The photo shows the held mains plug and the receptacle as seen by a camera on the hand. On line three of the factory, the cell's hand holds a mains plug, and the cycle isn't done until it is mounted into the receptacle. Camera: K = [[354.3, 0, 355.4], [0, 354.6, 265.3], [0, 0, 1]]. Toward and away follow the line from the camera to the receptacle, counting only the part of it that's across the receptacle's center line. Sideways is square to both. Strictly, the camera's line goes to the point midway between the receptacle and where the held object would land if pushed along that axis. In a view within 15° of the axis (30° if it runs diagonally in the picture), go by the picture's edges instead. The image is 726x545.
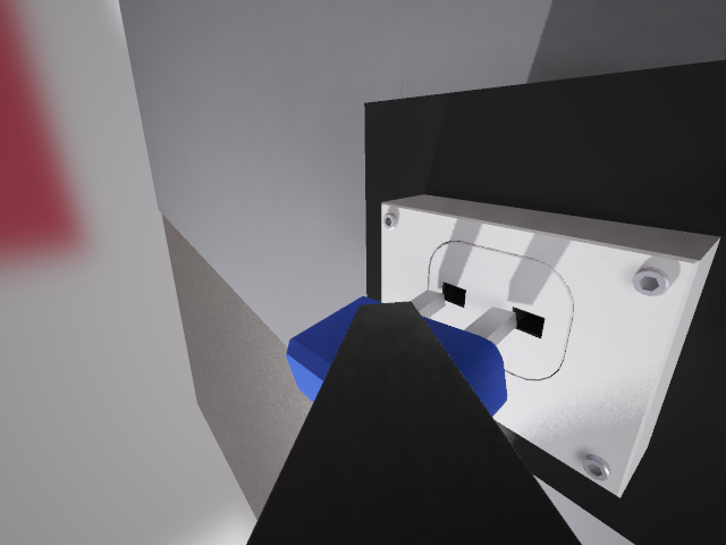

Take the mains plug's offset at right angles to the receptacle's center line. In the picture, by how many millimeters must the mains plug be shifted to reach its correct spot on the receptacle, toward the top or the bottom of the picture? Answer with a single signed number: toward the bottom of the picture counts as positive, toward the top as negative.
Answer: +2.9 mm
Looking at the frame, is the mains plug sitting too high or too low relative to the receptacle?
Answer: Too high
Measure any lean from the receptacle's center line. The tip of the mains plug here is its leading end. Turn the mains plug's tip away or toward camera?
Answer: away
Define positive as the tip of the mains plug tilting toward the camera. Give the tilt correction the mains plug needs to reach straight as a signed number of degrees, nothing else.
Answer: -7
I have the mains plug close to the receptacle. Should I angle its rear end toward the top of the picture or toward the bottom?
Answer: Top
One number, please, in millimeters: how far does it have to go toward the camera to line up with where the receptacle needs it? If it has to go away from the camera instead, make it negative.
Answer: +3.1 mm
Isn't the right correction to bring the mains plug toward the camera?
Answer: Yes
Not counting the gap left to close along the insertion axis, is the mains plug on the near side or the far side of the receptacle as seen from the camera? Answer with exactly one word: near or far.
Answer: far
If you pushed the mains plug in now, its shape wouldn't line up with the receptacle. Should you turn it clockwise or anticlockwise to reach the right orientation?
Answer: Turn it clockwise.
